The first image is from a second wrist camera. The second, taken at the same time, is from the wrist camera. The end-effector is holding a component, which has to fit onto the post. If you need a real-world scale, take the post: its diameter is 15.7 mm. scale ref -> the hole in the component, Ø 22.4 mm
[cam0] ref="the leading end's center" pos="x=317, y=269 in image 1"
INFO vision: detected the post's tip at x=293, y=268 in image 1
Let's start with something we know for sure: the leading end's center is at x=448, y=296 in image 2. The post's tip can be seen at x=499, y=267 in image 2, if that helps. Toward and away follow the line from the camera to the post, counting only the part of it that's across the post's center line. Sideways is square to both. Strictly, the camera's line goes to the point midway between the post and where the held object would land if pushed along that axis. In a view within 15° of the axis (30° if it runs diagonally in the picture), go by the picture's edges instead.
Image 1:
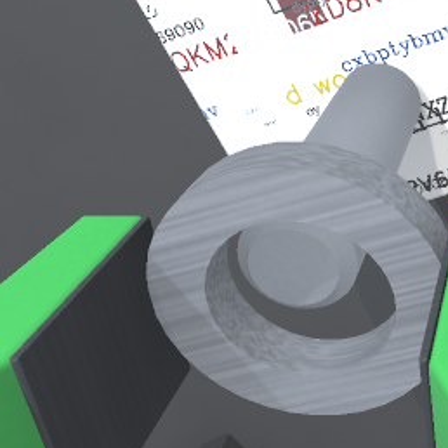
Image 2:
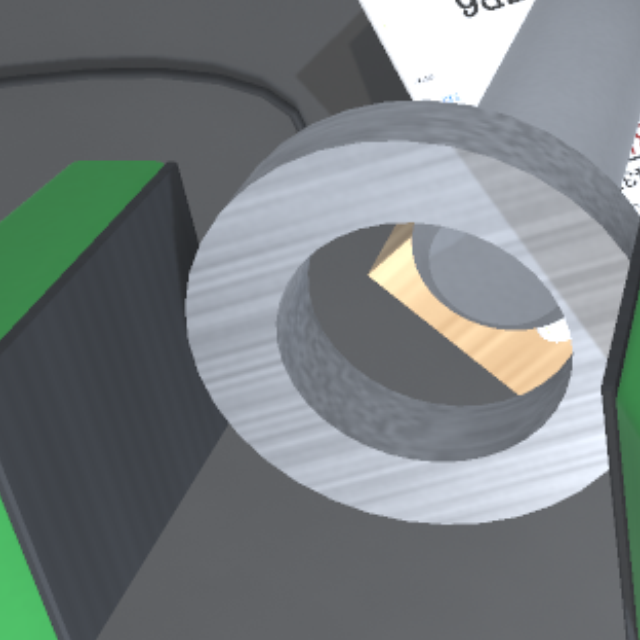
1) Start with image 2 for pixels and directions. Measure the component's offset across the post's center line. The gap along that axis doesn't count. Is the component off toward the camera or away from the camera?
away from the camera

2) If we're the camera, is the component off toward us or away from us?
away from us

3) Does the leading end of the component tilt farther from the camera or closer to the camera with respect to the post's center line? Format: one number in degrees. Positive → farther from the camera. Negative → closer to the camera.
1

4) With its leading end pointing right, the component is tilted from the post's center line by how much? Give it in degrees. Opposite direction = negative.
-1

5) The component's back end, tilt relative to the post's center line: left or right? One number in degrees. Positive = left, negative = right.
-1
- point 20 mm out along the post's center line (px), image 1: x=239, y=372
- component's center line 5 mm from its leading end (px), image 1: x=305, y=292
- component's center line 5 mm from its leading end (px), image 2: x=432, y=333
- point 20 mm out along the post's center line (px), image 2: x=434, y=430
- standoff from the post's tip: 2.2 mm
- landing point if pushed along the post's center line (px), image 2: x=455, y=281
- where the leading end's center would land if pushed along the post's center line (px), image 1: x=322, y=259

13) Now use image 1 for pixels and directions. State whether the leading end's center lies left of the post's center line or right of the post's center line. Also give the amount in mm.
right, 2.7 mm
